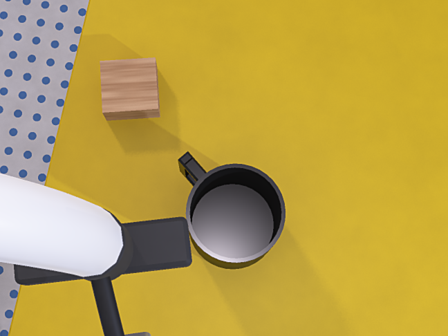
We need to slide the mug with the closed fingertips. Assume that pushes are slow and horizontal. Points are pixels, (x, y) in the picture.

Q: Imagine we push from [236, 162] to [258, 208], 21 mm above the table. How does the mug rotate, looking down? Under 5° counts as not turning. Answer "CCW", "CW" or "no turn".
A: CW
